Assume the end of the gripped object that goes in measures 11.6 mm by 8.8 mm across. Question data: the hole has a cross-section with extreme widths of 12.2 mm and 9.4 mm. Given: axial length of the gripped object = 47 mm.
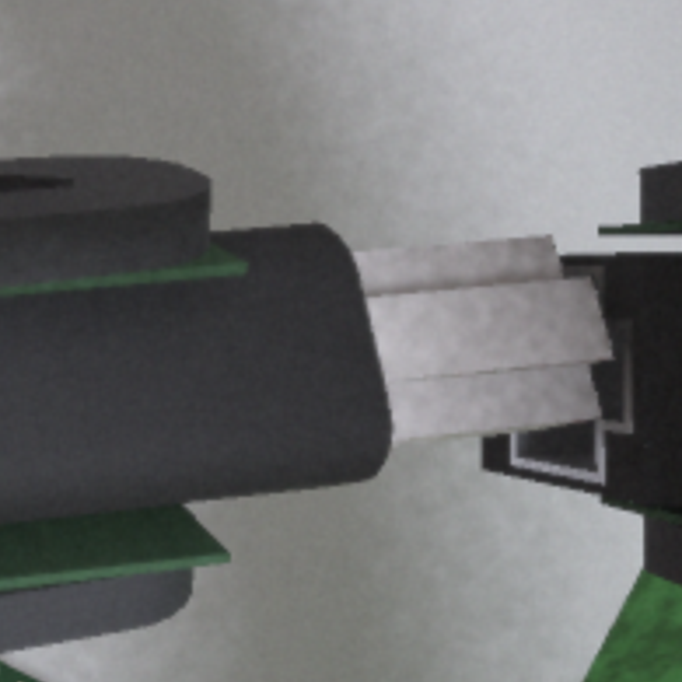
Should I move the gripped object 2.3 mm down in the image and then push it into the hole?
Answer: No. Tilt the gripped object's back end 5° up in the image, pivoting on its tip. Roll it 14° clockwise, as seen from its back end. Then make that move, and push it straight in.
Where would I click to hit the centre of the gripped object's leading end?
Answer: (544, 334)
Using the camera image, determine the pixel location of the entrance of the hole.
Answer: (554, 370)
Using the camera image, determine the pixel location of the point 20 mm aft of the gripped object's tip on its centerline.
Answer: (249, 363)
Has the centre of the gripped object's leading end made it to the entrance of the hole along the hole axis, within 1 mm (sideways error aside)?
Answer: yes
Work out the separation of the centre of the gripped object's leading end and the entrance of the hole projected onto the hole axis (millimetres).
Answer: 0.7
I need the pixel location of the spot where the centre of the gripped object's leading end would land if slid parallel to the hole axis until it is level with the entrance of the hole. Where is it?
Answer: (554, 334)
